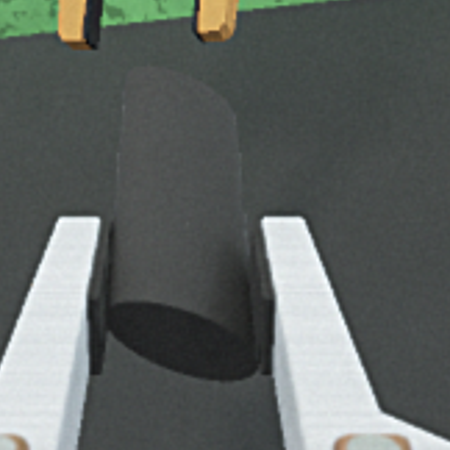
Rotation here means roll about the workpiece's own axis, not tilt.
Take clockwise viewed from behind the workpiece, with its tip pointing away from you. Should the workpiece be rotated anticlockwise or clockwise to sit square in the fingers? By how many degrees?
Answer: 30.2° anticlockwise

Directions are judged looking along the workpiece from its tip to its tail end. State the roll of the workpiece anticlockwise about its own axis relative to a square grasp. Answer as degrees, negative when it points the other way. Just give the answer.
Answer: 30.2

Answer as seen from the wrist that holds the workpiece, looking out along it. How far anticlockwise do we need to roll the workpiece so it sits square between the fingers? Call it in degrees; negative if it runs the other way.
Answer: 30.2

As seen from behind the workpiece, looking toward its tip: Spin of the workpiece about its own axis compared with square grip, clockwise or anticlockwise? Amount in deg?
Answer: 30.2° clockwise
